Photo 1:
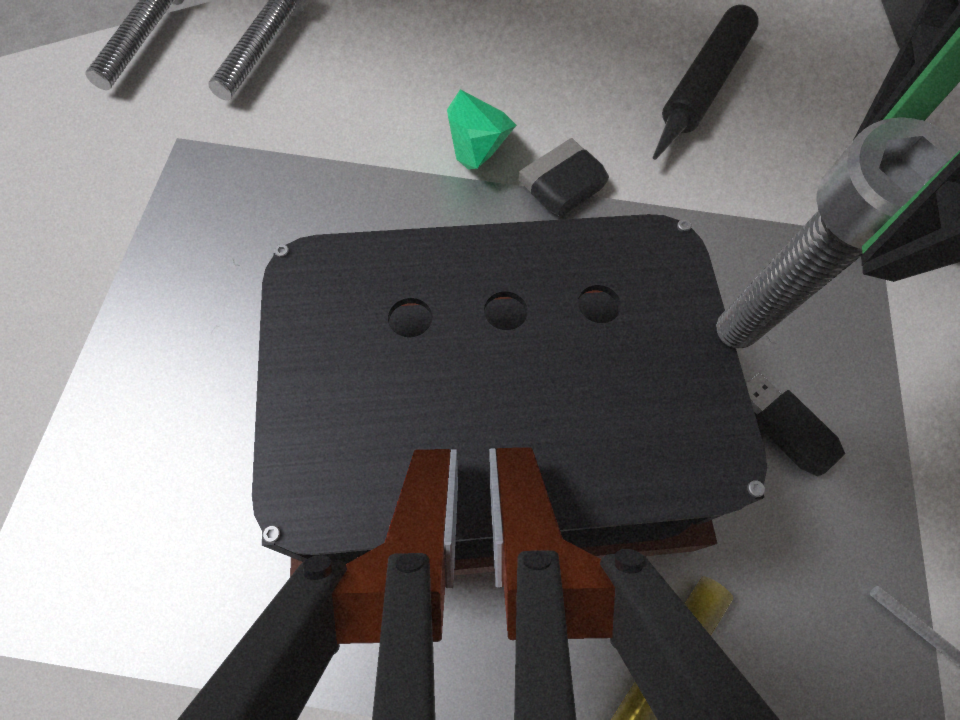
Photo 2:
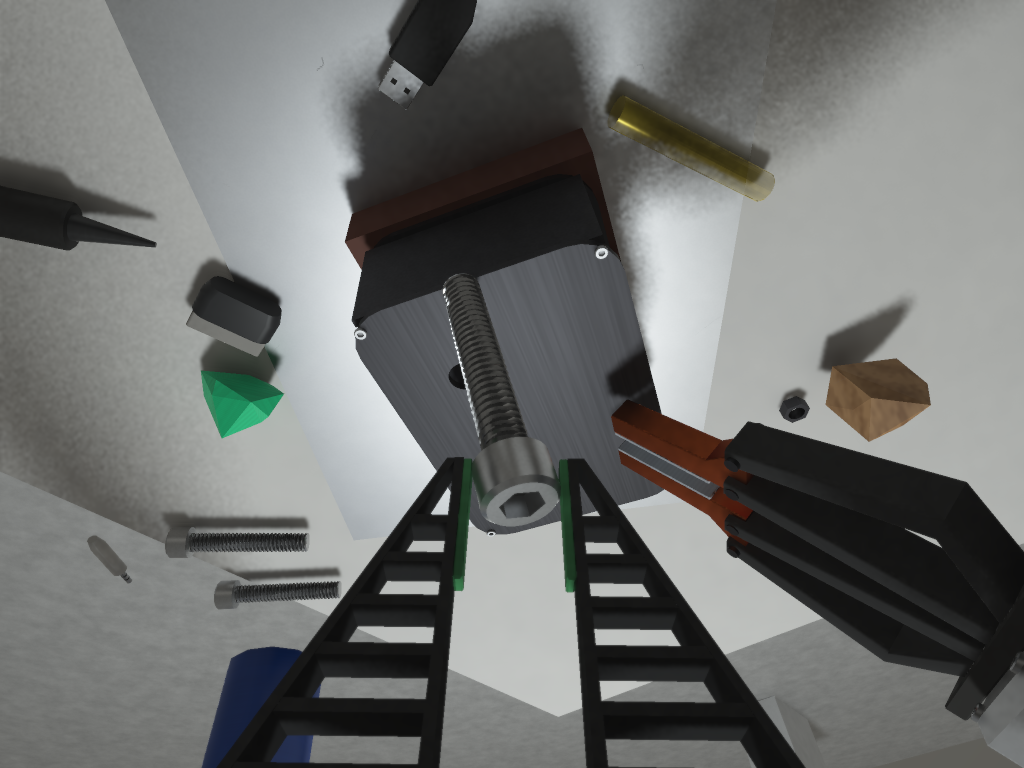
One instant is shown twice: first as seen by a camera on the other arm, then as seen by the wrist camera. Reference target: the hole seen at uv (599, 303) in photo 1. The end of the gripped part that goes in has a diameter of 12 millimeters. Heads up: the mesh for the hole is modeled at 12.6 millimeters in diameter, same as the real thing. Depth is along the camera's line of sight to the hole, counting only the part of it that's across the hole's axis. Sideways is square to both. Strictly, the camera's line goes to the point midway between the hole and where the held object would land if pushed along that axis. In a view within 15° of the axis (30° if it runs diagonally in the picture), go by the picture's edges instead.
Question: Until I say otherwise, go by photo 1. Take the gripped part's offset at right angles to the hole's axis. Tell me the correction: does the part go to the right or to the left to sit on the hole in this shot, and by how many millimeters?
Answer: To the left, 35.9 millimeters
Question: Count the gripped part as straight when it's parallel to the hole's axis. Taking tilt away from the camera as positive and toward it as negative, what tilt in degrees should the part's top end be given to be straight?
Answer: +9.4°
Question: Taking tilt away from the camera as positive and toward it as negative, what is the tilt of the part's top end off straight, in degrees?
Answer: -9.4°
